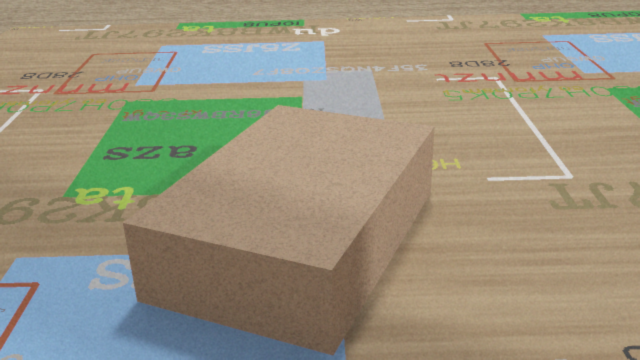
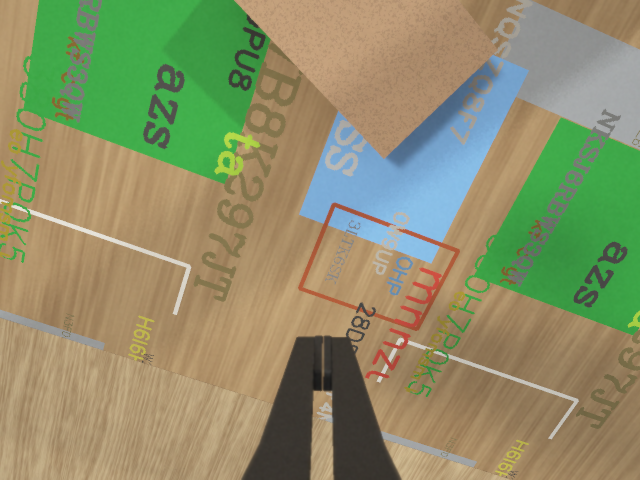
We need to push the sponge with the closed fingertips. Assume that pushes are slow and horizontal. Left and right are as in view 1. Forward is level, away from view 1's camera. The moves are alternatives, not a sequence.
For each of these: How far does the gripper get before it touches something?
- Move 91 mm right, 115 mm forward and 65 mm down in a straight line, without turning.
All the way
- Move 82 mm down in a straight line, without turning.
All the way
